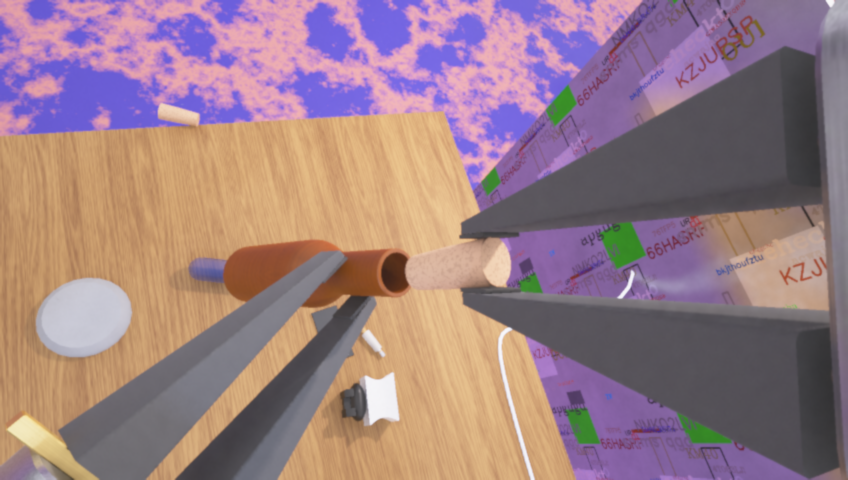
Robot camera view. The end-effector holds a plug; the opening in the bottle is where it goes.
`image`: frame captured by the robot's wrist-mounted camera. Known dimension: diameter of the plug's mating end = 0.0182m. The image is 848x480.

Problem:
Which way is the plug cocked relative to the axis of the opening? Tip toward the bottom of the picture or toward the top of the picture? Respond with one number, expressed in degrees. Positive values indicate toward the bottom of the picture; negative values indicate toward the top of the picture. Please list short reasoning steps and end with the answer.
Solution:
Tip at (418, 272)
30 mm back along its center line: (470, 264)
If it were straight, that would be at (469, 272)
The difference has a component of 7.3 px toward the top of the picture
At about 2.49 px/mm, that's 7.3 / 2.49 = 2.9 mm
Its rear end leans asin(2.9 / 30) = 6° that way, so its tip points toward the bottom of the picture
Answer: +6

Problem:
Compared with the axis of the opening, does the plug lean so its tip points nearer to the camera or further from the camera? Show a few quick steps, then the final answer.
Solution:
If it were straight, the plug would be seen about 43° from end-on
It's seen about 45° from end-on
Its rear end leans 45 - 43 = 2° further from the camera, so its tip points nearer to the camera
Answer: nearer

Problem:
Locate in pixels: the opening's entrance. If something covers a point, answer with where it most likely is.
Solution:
(397, 272)

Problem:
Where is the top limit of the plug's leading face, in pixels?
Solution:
(416, 255)

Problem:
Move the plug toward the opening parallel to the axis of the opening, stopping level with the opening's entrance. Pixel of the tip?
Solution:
(400, 272)
